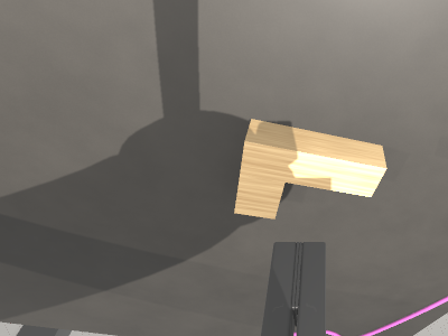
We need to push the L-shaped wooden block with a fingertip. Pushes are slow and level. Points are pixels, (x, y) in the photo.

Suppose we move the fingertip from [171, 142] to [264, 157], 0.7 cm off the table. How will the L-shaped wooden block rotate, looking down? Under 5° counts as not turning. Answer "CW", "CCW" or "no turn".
no turn
